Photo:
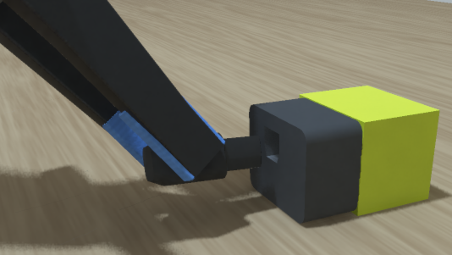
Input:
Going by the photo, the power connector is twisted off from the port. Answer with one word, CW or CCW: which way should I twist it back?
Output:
CW

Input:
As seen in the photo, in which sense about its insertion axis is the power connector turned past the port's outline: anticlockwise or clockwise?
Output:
anticlockwise

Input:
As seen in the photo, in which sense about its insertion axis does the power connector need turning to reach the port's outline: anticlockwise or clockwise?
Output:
clockwise

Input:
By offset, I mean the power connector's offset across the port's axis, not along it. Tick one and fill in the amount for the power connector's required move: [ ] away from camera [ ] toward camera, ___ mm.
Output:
Toward camera, 3.2 mm

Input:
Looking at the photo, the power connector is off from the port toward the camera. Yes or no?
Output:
No

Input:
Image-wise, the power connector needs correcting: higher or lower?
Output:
Higher

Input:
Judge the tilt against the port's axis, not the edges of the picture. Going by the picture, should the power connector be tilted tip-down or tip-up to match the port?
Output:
tip-up
